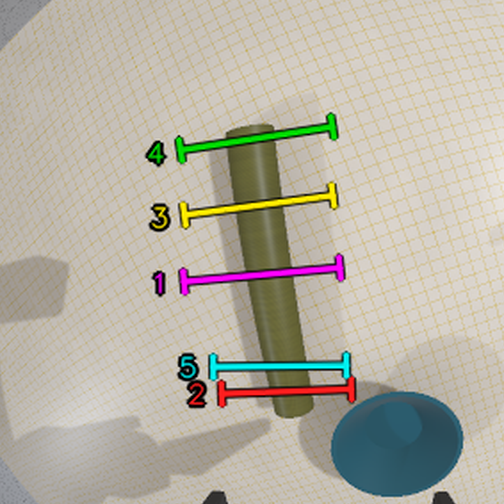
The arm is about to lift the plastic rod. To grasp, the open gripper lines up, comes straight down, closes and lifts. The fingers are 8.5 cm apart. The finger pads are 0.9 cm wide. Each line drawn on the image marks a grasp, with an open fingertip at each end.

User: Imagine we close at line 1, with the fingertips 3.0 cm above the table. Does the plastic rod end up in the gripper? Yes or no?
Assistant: No
